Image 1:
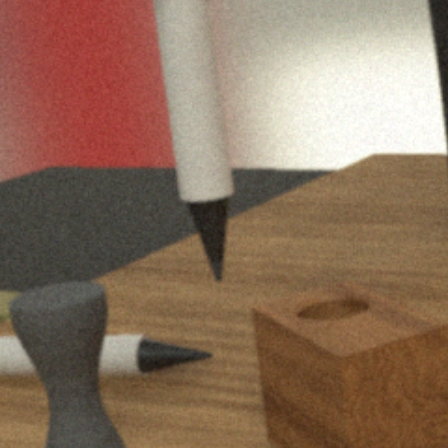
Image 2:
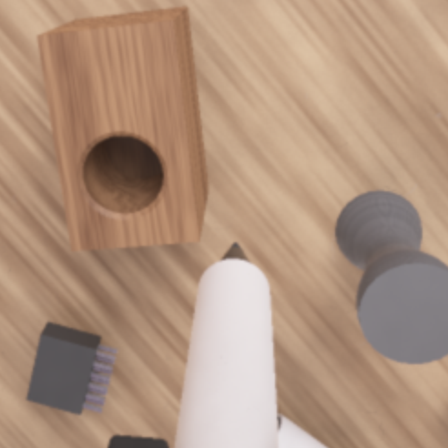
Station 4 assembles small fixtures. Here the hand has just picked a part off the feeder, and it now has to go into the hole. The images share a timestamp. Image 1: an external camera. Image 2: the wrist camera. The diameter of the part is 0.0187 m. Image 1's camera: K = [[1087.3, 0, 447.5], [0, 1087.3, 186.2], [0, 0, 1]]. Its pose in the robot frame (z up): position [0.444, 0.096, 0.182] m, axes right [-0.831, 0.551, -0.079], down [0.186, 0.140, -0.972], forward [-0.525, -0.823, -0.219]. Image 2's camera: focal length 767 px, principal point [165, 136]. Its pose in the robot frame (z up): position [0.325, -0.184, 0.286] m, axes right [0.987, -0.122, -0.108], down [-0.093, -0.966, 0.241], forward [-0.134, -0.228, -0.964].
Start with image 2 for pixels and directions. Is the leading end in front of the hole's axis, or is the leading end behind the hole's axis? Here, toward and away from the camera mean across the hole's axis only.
behind
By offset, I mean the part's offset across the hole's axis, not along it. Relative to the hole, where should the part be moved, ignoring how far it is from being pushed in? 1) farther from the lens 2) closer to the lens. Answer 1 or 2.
2
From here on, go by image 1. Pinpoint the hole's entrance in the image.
[332, 306]
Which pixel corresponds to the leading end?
[219, 281]
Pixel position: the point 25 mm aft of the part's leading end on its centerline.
[210, 215]
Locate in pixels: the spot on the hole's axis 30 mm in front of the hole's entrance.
[324, 228]
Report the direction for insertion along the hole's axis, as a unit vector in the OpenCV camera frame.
[0.08, 0.97, 0.22]
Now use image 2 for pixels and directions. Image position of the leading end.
[235, 245]
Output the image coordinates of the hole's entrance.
[122, 176]
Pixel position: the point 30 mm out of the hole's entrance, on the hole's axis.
[104, 207]
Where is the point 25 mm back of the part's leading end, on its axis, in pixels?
[234, 280]
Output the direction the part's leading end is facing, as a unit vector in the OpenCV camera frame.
[0.11, -0.24, 0.96]
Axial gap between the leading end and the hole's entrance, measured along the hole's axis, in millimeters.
13.6 mm
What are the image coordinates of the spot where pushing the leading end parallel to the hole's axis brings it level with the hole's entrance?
[236, 229]
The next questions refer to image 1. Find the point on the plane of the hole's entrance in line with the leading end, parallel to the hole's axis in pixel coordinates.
[223, 316]
